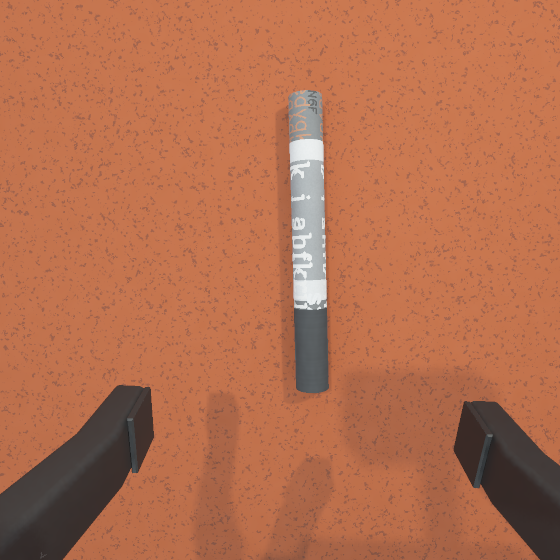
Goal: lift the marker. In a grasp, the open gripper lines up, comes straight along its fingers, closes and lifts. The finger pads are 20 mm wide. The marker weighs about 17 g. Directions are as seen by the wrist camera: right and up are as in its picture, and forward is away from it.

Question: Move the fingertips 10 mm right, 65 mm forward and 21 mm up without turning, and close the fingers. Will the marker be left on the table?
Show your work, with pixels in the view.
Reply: Open fingertips: [215, 325] and [421, 334]
Their height above the table: 10 mm
Way in: clear.
The fingers overlap it by 9 mm from their tips.
Width at the pads: 16 mm
Once gripped, the pads press on it about 10° from head-on.
Weight: about 17 g
Center of mass: [308, 246]
The pads can hold that.
Answer: No.

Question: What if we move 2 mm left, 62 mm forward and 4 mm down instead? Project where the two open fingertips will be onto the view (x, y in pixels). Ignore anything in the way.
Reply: [188, 379] and [396, 388]

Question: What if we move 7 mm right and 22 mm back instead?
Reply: [155, 437] and [518, 453]

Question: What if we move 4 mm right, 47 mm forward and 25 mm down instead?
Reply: [195, 435] and [421, 445]

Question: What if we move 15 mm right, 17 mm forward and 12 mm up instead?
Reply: [207, 363] and [477, 375]

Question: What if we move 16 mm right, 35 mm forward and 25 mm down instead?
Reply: [217, 446] and [459, 456]

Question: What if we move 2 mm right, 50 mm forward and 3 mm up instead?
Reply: [192, 369] and [415, 379]

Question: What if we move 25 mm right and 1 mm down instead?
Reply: [229, 414] and [535, 428]

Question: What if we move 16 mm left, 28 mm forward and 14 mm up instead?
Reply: [134, 353] and [387, 364]
